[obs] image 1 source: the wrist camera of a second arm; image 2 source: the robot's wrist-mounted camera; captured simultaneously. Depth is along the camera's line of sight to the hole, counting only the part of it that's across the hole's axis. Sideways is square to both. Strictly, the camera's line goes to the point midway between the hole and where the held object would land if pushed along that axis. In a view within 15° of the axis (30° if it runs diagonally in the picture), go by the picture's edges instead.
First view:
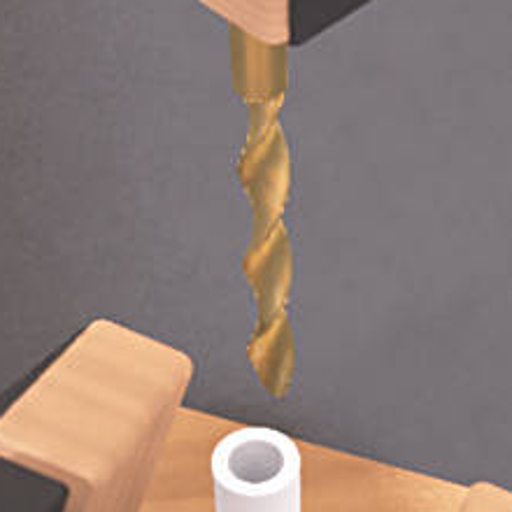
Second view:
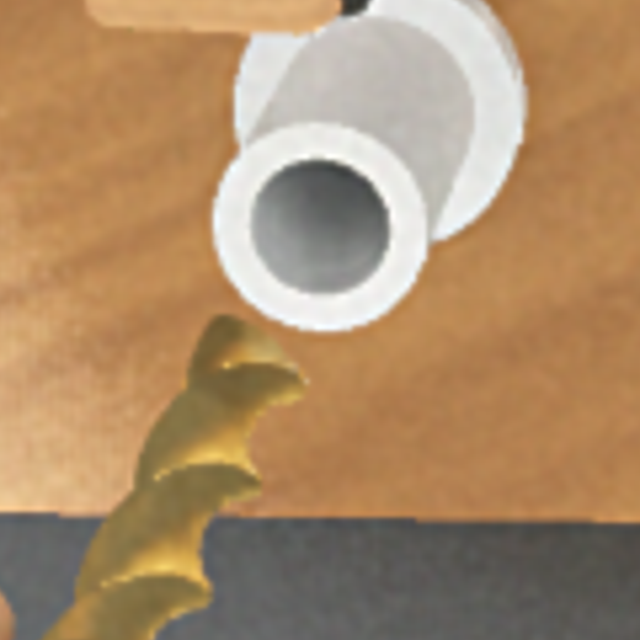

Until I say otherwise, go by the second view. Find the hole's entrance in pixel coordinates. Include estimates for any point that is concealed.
(320, 227)
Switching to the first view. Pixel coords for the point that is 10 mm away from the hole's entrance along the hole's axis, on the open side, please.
(252, 399)
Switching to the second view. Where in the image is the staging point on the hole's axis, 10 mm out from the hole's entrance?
(286, 296)
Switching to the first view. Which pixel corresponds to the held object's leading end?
(272, 380)
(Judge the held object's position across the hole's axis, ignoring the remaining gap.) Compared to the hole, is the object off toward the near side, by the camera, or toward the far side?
Toward the far side, 1.7 mm.
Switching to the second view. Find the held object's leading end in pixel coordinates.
(256, 358)
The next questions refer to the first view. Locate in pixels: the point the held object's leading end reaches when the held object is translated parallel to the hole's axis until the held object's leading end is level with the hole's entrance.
(274, 448)
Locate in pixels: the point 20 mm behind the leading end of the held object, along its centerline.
(266, 240)
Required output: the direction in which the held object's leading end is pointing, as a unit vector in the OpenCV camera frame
[-0.07, 0.64, 0.76]
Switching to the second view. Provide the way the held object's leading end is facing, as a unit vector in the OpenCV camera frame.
[0.09, -0.35, 0.93]
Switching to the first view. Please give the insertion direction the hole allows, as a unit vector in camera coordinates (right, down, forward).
[-0.07, 0.64, 0.76]
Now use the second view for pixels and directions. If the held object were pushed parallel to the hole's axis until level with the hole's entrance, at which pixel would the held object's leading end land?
(294, 280)
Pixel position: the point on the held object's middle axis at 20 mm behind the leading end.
(176, 520)
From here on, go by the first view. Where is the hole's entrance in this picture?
(255, 461)
